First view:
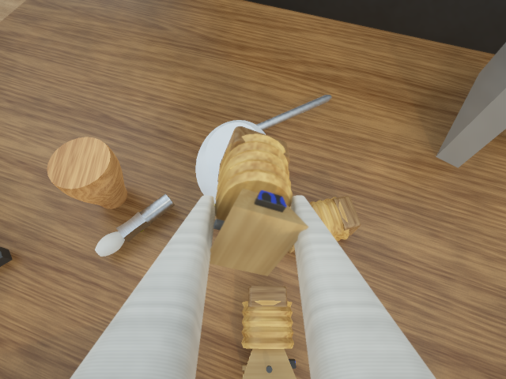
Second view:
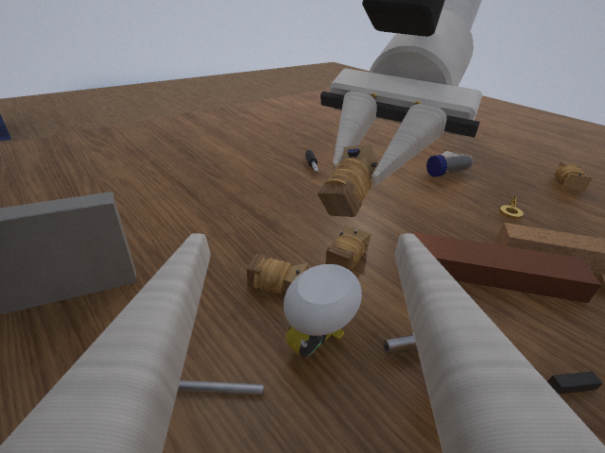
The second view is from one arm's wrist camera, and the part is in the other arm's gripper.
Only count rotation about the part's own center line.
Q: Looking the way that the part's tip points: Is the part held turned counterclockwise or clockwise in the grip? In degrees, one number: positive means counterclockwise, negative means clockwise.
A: -22

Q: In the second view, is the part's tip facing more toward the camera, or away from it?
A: Toward

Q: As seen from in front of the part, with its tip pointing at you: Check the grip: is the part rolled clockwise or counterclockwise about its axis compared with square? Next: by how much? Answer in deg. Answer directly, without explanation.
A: Counterclockwise, 22°

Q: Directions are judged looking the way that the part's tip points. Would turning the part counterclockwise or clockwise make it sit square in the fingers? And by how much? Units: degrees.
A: Counterclockwise, 22°
